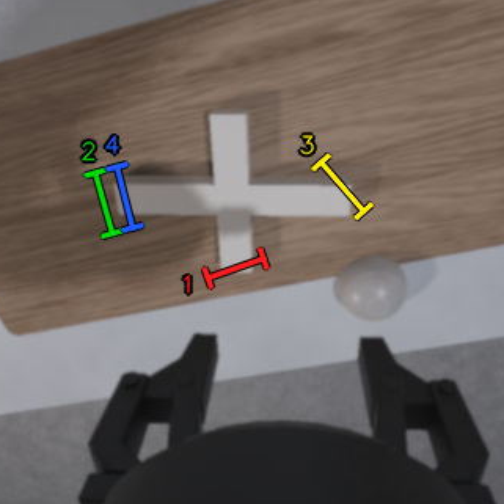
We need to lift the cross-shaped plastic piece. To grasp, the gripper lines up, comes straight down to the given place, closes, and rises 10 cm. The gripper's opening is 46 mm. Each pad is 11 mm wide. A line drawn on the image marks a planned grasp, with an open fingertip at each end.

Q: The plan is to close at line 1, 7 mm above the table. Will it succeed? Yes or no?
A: No
